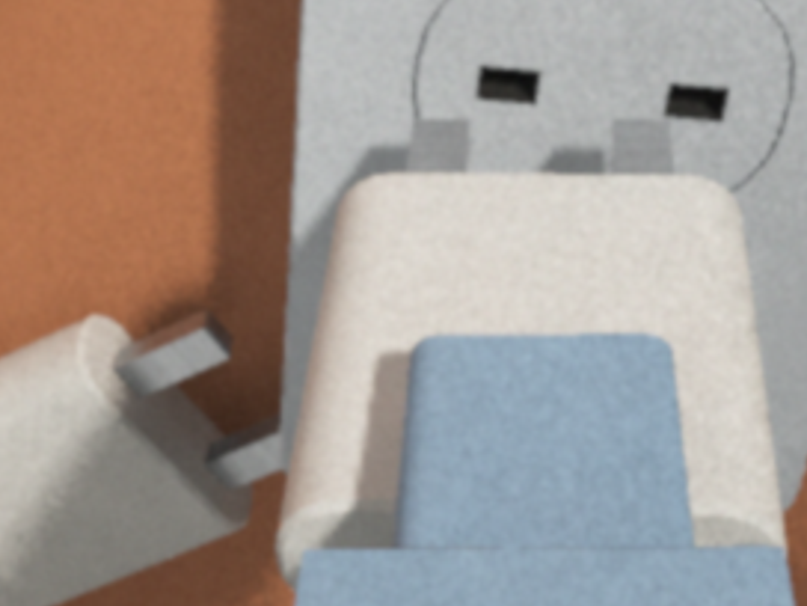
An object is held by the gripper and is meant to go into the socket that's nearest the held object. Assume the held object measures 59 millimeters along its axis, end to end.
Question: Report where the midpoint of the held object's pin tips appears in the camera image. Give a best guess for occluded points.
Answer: [541, 130]

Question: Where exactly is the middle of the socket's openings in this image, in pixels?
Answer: [602, 94]

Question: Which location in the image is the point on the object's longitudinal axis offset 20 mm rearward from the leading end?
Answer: [538, 249]

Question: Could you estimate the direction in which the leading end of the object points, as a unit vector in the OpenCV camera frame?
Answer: [0.02, -0.57, 0.82]

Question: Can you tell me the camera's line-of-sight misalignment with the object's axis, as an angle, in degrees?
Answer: 36.8°

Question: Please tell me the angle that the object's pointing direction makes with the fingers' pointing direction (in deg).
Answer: 3.1°

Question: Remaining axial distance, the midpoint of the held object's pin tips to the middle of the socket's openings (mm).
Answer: 7.8 mm

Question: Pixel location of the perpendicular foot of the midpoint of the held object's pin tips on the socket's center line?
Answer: [606, 134]

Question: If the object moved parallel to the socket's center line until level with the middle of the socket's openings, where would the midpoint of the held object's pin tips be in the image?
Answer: [540, 91]

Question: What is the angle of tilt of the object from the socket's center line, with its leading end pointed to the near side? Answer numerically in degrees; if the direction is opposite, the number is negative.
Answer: 0.8

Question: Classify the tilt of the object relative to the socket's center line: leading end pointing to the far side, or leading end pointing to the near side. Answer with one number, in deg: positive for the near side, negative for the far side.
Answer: 0.8

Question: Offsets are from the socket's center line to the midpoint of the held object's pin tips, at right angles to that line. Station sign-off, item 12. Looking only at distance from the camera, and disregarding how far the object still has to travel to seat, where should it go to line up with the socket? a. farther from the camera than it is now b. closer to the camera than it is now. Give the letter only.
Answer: a

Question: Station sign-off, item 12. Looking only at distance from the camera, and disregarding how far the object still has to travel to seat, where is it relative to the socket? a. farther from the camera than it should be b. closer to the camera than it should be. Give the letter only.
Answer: b

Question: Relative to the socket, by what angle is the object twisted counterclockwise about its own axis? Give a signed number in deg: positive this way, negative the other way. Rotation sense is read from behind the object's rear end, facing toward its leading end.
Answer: 7.5

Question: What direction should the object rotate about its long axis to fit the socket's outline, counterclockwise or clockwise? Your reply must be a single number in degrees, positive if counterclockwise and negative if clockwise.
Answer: -7.5

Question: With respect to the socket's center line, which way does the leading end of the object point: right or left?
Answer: right

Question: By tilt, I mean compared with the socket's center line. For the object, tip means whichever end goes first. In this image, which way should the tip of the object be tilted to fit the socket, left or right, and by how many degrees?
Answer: Left, 2.1 degrees

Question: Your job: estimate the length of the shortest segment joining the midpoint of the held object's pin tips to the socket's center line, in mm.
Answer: 7.3 mm
